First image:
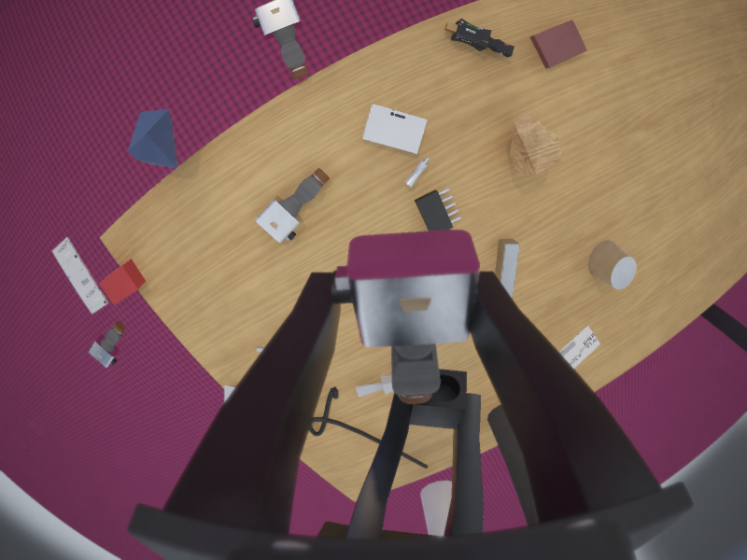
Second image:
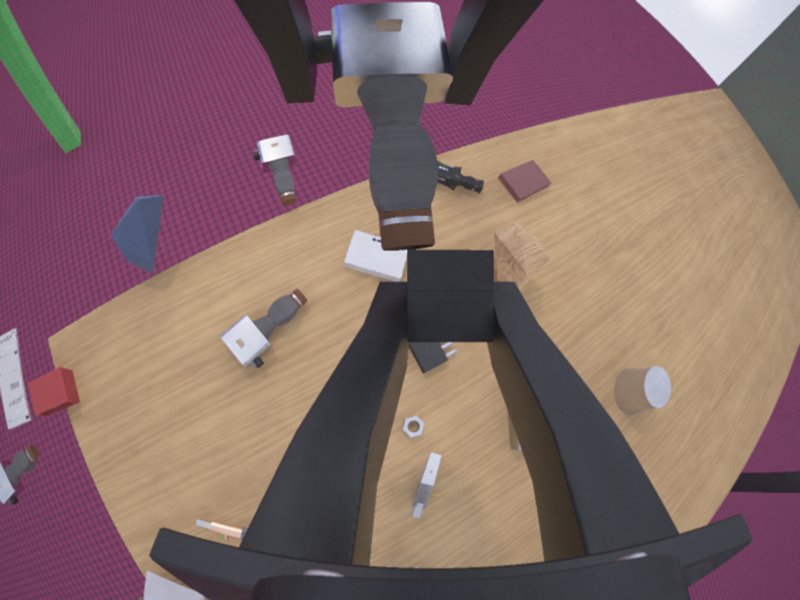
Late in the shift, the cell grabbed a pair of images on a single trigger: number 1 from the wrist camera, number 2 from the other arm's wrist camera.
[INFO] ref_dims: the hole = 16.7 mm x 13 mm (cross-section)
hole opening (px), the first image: [441, 387]
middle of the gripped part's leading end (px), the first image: [415, 393]
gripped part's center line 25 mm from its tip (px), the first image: [414, 360]
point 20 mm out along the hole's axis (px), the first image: [448, 364]
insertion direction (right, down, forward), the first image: [0.01, 0.70, 0.72]
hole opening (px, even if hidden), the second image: [448, 252]
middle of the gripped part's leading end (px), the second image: [408, 247]
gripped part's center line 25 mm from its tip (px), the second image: [399, 160]
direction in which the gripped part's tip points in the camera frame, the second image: [0.10, 1.00, 0.03]
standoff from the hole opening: 0.8 mm
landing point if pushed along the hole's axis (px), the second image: [408, 250]
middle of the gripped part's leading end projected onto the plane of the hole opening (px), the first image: [414, 393]

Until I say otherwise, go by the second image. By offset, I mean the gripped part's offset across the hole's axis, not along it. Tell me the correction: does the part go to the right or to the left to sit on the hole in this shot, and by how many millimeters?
To the right, 10.9 millimeters

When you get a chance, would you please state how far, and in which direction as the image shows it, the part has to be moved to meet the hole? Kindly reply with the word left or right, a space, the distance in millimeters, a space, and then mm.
right 10.9 mm

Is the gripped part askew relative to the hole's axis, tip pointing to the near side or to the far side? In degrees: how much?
1.3° to the near side

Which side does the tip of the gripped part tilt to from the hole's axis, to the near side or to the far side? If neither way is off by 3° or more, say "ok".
ok

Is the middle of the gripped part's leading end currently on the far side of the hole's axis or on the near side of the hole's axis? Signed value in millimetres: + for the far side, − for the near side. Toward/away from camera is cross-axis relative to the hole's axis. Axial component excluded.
-4.6

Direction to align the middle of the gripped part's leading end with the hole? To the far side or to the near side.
far side

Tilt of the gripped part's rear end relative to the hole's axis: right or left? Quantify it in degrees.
5.5° left

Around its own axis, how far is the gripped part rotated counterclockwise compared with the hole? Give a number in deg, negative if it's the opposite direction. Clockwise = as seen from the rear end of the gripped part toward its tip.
+8.8

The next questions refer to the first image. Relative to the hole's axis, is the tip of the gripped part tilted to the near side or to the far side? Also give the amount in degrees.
0.5° to the near side

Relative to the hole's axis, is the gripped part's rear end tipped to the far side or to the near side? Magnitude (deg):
0.5° to the far side
